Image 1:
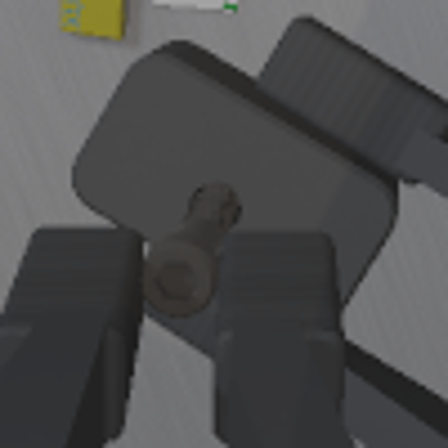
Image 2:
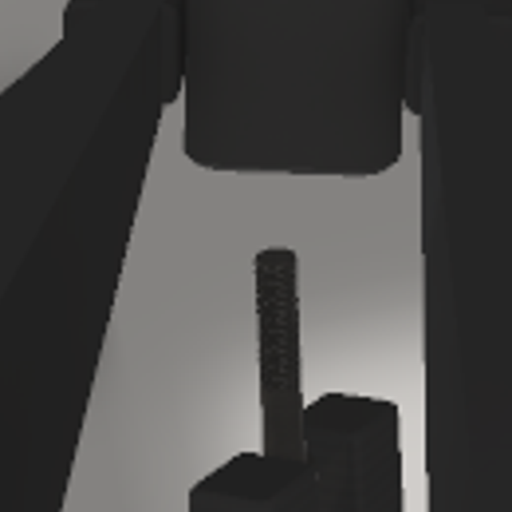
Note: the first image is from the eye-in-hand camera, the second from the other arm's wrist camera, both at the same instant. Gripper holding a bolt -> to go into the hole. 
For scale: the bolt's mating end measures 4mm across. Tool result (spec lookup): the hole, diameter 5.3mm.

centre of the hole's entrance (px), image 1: (214, 209)
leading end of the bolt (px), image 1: (217, 202)
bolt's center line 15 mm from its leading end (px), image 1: (192, 250)
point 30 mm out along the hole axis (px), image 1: (170, 279)
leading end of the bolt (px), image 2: (275, 256)
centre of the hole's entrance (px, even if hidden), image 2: (324, 108)
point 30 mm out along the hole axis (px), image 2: (312, 422)
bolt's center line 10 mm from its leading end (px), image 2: (279, 361)
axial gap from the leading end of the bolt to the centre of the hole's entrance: 14.1 mm
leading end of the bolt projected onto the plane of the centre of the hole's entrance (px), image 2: (280, 106)
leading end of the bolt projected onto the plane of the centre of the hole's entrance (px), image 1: (234, 175)
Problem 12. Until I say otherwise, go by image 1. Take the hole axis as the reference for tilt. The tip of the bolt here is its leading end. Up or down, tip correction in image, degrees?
Down 4.5°
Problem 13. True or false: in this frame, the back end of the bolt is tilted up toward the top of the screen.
False
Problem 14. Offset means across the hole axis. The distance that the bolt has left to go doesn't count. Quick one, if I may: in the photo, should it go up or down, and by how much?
Down, 3.4 mm
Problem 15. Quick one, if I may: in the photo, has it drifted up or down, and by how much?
Up, 3.4 mm
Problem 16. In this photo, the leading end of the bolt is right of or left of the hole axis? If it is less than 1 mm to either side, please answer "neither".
right
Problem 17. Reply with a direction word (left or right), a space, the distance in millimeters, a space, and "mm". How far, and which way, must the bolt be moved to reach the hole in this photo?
left 2.0 mm
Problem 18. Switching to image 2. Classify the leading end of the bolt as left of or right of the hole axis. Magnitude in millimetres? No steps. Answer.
4.0 mm left
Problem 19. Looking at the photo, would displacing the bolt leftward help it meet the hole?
No
